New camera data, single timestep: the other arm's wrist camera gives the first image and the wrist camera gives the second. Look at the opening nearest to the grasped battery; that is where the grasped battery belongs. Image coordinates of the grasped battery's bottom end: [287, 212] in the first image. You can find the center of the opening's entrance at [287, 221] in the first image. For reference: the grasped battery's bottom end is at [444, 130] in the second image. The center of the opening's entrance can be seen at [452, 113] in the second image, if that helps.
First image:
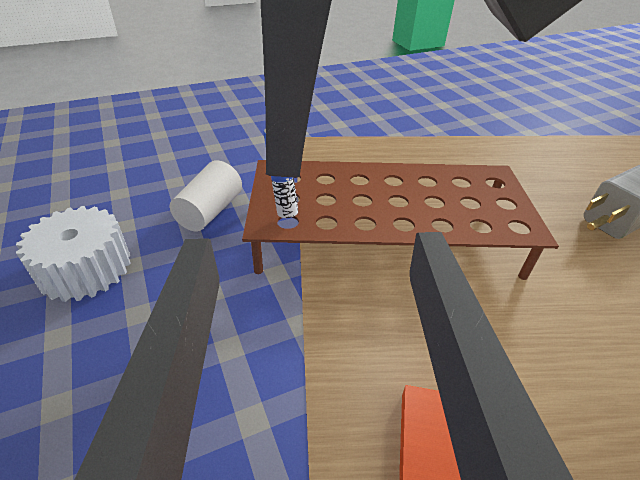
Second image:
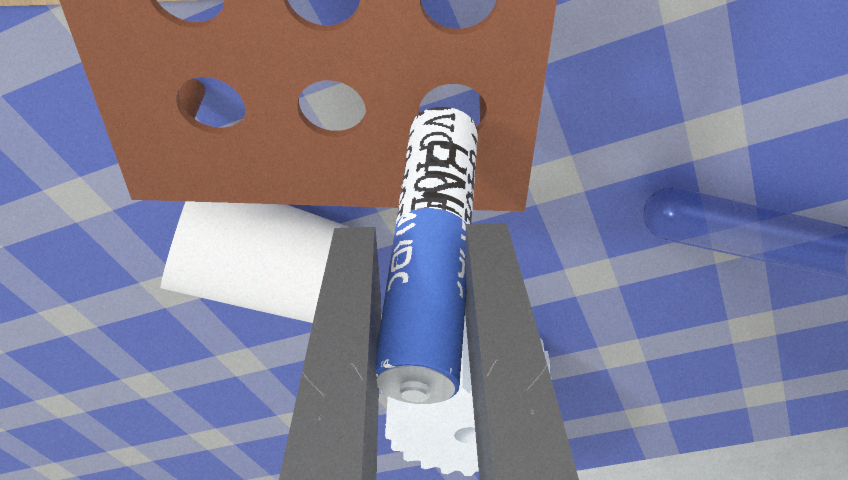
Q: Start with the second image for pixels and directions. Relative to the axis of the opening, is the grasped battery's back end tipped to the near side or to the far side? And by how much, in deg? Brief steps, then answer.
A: Tip at [444, 130]
30 mm back along its center line: [426, 289]
If it were straight, that would be at [441, 274]
The difference has a component of 16.9 px to the far side
At about 5.11 px/mm, that's 16.9 / 5.11 = 3.3 mm
Its back end leans asin(3.3 / 30) = 6° that way, so its tip points to the near side
Answer: 6° to the far side
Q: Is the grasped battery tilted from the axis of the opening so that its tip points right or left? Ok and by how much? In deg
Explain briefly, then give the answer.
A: Tip at [444, 130]
30 mm back along its center line: [426, 289]
If it were straight, that would be at [441, 274]
The difference has a component of 15.5 px left
At about 7.74 px/mm, that's 15.5 / 7.74 = 2.0 mm
Its back end leans asin(2.0 / 30) = 4° that way, so its tip points right
Answer: 4° right
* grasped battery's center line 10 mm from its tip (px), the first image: [285, 195]
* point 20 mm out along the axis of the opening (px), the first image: [287, 188]
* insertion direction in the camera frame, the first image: [-0.02, 0.74, 0.67]
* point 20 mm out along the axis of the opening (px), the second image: [452, 196]
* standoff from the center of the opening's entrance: 4.7 mm
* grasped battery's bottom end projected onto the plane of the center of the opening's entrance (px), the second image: [444, 112]
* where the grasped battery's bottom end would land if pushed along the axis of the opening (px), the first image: [288, 219]
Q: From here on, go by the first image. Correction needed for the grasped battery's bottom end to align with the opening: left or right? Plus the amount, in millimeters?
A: 0.1 mm left
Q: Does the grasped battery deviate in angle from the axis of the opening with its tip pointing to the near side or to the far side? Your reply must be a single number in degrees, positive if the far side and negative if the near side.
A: -4
